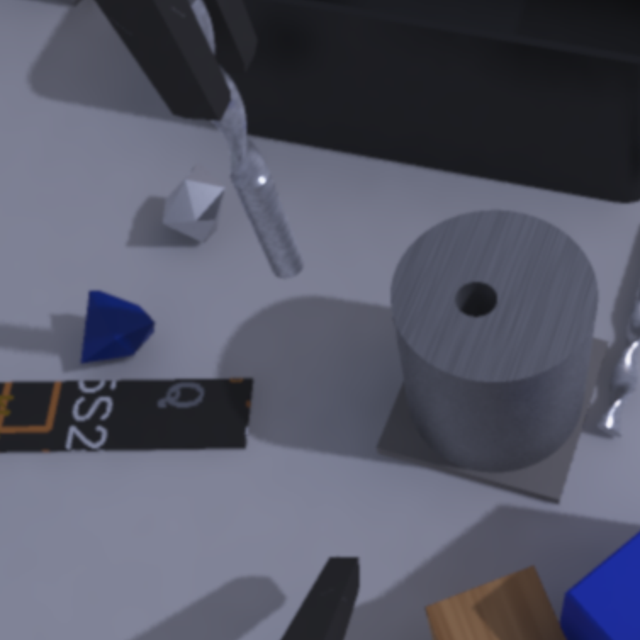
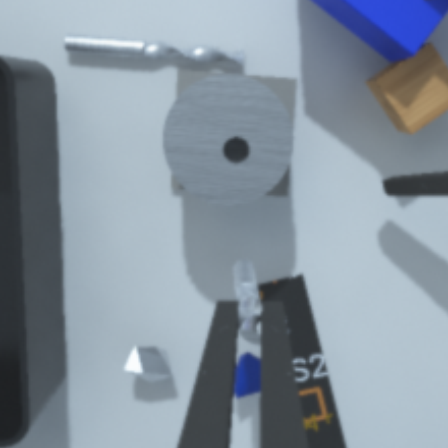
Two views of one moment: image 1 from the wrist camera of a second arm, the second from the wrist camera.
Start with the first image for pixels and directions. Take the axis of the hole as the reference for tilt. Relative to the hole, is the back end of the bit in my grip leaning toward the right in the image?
No
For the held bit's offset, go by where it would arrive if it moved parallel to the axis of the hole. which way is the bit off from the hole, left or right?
left
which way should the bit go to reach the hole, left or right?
right
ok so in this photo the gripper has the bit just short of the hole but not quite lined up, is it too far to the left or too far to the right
too far to the left
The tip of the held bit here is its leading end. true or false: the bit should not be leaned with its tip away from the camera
true
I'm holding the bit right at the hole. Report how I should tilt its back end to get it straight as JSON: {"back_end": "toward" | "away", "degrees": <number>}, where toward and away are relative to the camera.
{"back_end": "away", "degrees": 2.2}
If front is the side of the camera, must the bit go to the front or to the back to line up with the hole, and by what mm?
To the front, 14.1 mm.
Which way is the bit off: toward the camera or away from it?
Away from the camera, 14.1 mm.
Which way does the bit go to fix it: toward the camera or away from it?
Toward the camera, 14.1 mm.
